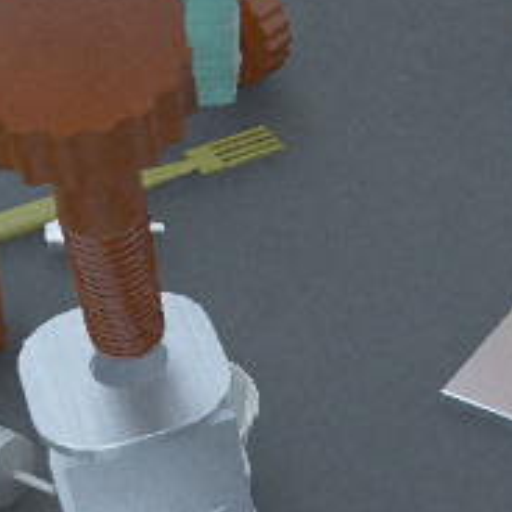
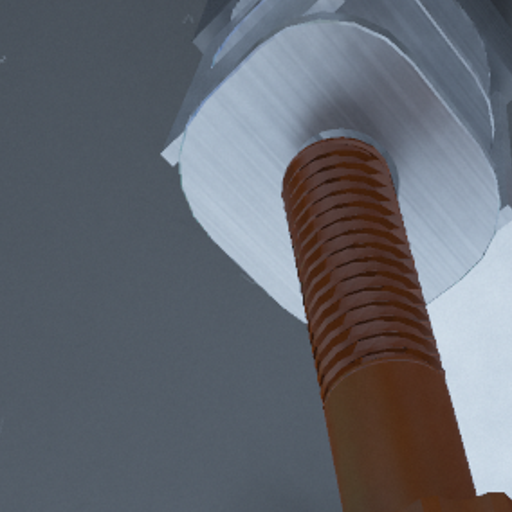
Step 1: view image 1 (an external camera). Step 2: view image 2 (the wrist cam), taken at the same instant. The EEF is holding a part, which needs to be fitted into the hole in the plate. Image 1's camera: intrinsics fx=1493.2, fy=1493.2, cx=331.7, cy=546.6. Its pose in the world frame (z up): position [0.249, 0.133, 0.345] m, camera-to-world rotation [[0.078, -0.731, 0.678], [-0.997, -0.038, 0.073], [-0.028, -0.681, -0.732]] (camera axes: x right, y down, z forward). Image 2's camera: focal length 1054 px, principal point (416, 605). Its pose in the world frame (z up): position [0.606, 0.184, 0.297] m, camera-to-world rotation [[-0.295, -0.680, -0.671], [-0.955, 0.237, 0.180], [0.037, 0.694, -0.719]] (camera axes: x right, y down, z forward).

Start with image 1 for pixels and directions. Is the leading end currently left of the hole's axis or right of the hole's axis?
Right
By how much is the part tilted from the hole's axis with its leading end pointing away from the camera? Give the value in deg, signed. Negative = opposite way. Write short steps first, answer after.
If it were straight, the part would be seen about 52° from end-on
It's seen about 33° from end-on
Its rear end leans 52 - 33 = 19° closer to the camera, so its leading end points farther from the camera
So: 19
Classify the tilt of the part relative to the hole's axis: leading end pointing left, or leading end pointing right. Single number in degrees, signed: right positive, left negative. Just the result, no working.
-1
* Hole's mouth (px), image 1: (129, 360)
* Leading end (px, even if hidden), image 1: (126, 329)
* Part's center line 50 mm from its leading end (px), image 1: (101, 204)
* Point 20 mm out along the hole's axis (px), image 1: (112, 298)
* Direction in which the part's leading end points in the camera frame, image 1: [-0.01, 0.41, 0.91]
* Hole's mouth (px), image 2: (344, 184)
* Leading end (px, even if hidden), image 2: (336, 183)
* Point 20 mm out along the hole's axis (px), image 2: (336, 237)
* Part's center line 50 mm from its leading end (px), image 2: (385, 398)
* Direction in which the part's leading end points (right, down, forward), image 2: [-0.19, -0.86, 0.48]
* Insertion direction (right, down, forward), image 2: [0.02, -0.73, 0.69]
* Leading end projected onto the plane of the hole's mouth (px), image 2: (338, 165)
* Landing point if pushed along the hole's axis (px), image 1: (132, 350)
